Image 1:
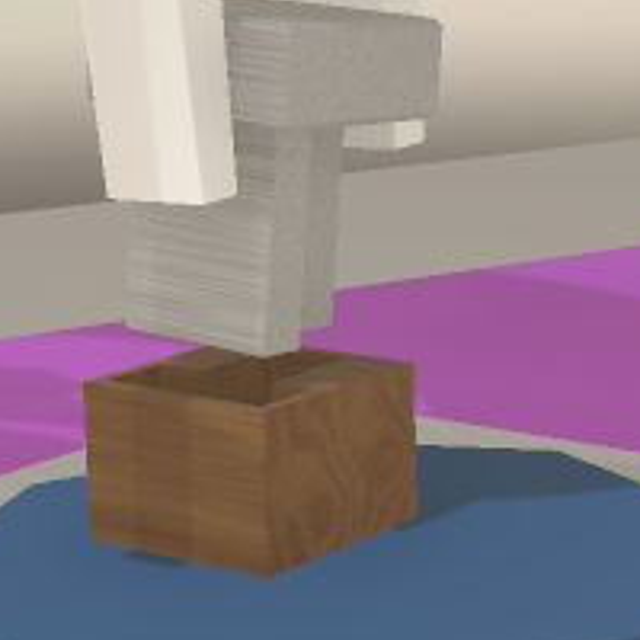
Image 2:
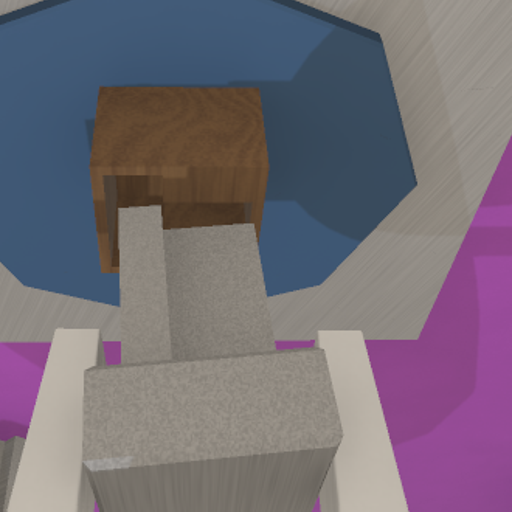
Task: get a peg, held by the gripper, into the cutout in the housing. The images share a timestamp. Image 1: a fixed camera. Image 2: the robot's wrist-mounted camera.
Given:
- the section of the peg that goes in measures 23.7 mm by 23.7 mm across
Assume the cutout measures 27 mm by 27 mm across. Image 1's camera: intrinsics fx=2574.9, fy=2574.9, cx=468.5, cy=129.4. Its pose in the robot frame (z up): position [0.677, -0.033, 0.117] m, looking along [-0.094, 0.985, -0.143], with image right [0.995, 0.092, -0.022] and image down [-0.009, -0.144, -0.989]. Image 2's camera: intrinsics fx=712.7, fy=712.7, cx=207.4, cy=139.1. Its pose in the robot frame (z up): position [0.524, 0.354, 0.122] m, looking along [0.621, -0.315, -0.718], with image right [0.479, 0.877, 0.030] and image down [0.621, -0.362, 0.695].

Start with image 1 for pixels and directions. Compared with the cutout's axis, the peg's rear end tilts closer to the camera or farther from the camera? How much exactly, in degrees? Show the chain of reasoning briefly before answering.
If it were straight, the peg would be seen about 77° from end-on
It's seen about 78° from end-on
Its rear end leans 78 - 77 = 1° farther from the camera, so its tip points closer to the camera
Final answer: Farther, 1°
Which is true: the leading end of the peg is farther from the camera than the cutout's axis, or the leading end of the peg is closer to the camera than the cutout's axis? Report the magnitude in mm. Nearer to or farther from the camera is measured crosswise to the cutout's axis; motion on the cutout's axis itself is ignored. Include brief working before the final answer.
Image 1: tip at (250, 330), cutout at (249, 372)
Image 2: tip at (188, 242), cutout at (178, 224)
Let g be the gap along the axis, d the offset away from image 1's camera, and s the offset to the right in image 1
s ≈ 0.3 mm
In image 1 it looks 5.6 mm out along the axis: 0.97 g + 0.23 d = 5.6
In image 2 it looks 1.7 mm across the axis (right is positive): 0.76 d + 0.65 s = 1.7
Solving: g = 5.3 mm, d = 2.0 mm
Final answer: Farther, 2.0 mm
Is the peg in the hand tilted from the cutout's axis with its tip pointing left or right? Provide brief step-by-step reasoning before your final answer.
Tip at (250, 330)
30 mm back along its center line: (263, 109)
If it were straight, that would be at (242, 109)
The difference has a component of 20.8 px right
At about 7.53 px/mm, that's 20.8 / 7.53 = 2.8 mm
Its rear end leans asin(2.8 / 30) = 5° that way, so its tip points left
Final answer: Left
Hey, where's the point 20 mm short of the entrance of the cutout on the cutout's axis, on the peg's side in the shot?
(244, 225)
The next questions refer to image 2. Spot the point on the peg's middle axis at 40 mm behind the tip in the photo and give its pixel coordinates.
(210, 470)
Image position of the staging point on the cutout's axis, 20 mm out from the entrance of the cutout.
(179, 316)
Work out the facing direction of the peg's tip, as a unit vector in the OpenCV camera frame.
[-0.10, -0.73, 0.67]
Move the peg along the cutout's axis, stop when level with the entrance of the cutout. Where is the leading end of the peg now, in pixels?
(188, 220)
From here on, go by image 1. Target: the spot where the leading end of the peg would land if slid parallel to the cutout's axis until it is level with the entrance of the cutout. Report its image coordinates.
(252, 368)
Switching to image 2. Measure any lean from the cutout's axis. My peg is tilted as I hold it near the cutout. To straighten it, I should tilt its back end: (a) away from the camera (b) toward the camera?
b
